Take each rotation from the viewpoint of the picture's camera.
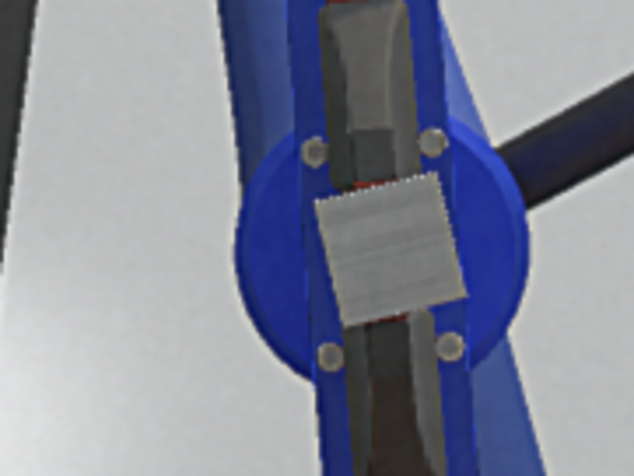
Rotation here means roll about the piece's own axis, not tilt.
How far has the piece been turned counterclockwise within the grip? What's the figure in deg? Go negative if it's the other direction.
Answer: 9

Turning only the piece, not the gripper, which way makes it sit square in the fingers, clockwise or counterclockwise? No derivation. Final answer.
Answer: Clockwise
